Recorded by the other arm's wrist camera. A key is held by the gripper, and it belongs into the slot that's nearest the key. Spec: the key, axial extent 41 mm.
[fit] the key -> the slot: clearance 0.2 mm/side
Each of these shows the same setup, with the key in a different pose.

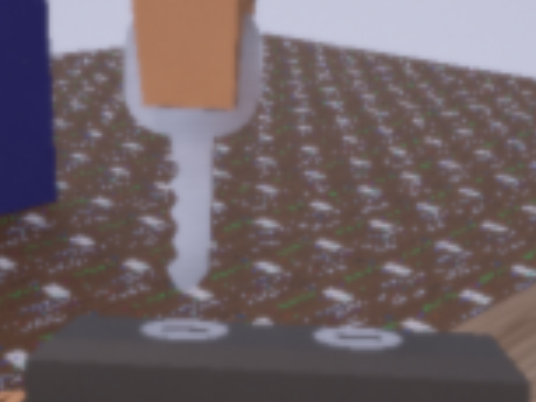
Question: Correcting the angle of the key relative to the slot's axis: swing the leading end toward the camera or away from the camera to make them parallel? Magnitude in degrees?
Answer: 0.0°
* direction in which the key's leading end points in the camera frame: [-0.04, 1.00, 0.06]

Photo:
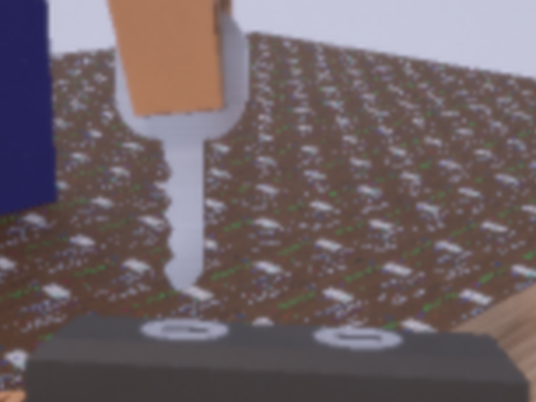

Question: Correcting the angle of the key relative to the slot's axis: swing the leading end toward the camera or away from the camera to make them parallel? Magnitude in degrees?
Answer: away, 0.7°
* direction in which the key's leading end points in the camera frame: [0.00, 1.00, 0.05]

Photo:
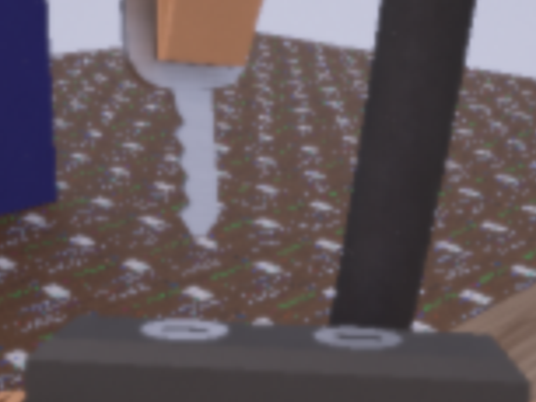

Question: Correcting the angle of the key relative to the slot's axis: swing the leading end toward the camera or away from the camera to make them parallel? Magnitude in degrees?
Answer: away, 3.4°
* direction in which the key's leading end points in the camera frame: [0.05, 1.00, 0.01]
